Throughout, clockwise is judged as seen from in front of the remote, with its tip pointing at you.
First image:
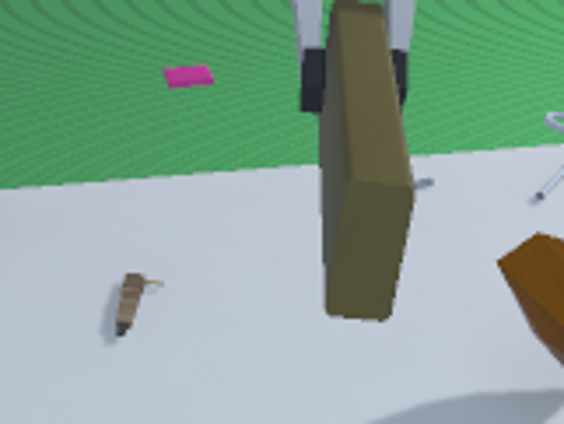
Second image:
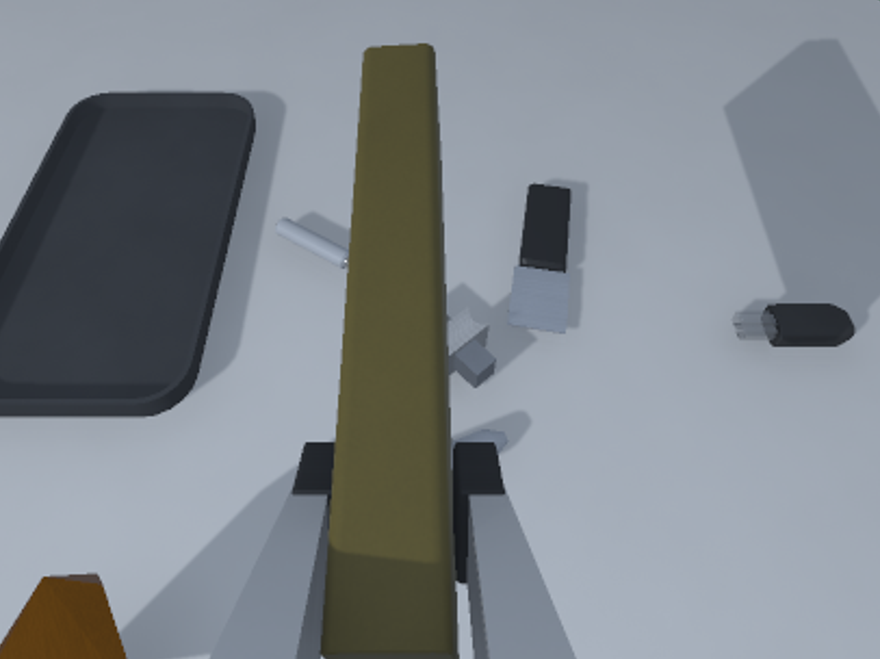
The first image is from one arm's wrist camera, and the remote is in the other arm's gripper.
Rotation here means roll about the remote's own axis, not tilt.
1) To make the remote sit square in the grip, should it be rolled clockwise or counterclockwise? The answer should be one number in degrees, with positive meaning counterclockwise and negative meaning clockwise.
4.3
